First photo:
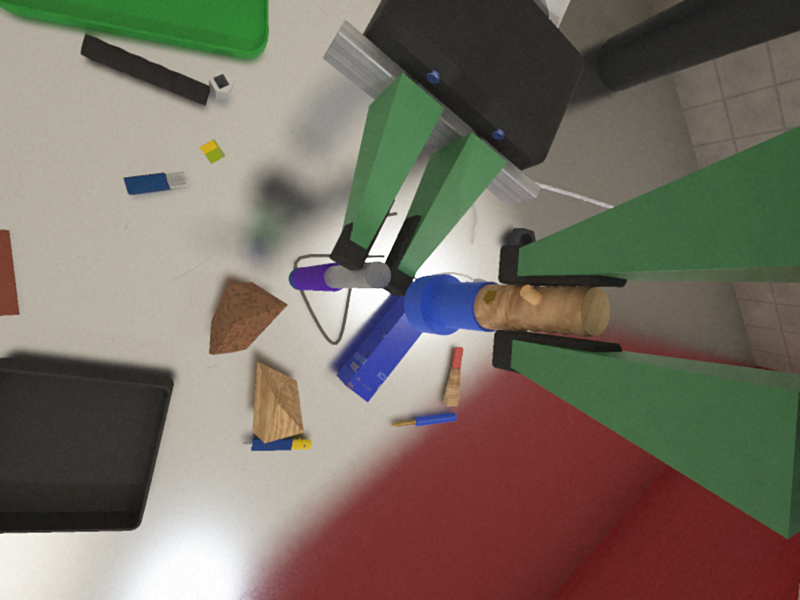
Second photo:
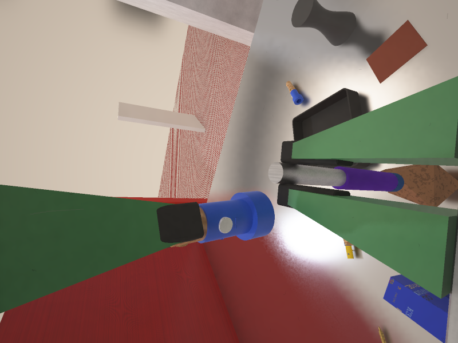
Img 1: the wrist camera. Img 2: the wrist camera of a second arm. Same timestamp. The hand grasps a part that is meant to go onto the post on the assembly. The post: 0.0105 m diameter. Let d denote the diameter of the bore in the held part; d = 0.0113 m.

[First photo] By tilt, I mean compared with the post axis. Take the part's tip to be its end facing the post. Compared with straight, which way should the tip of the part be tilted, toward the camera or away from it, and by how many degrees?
Away from the camera, 5.7°
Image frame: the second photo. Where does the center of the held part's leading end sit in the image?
(258, 213)
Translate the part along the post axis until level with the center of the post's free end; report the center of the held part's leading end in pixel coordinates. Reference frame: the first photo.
(418, 303)
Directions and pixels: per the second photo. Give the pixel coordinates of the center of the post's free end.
(275, 172)
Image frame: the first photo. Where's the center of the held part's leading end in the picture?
(428, 304)
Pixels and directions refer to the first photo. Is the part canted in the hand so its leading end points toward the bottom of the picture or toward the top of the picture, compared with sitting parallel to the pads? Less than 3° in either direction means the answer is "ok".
ok
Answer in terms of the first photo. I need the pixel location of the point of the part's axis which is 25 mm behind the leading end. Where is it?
(474, 306)
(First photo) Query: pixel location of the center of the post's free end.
(377, 275)
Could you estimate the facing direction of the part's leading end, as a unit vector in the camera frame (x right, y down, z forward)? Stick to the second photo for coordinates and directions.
[0.81, -0.02, 0.58]
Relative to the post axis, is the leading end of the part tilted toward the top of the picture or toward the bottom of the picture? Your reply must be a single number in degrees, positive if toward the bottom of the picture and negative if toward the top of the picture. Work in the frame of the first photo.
0.9
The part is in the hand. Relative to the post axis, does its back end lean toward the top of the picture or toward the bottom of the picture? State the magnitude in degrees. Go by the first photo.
0.9° up
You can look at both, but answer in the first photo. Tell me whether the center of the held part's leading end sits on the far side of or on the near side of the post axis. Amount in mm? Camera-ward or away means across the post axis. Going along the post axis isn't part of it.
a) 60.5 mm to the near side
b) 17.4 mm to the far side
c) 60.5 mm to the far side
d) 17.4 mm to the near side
b
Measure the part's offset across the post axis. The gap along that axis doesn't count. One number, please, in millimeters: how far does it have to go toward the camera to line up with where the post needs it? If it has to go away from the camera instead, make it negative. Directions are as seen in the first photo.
+17.4 mm
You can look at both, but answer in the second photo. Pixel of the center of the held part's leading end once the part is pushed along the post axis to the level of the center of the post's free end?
(269, 212)
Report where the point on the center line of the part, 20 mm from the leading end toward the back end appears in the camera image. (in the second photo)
(224, 219)
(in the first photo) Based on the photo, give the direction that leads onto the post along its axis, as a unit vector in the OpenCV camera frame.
[-0.45, -0.03, 0.89]
